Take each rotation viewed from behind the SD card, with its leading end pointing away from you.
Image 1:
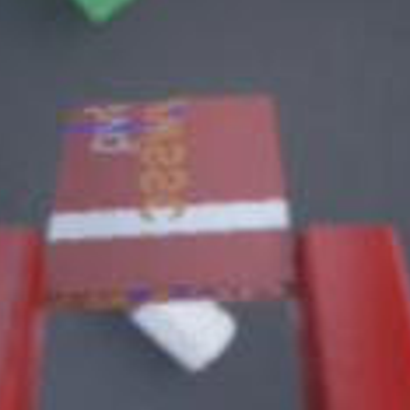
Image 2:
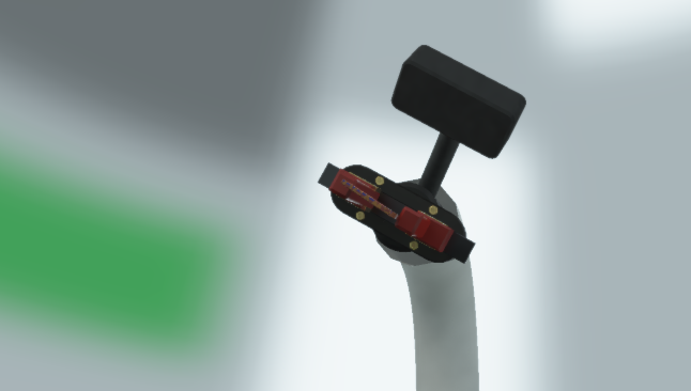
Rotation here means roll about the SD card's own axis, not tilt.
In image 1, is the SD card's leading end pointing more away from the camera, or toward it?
Away
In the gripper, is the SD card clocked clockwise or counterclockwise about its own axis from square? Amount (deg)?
4.9° counterclockwise
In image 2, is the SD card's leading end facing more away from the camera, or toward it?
Toward
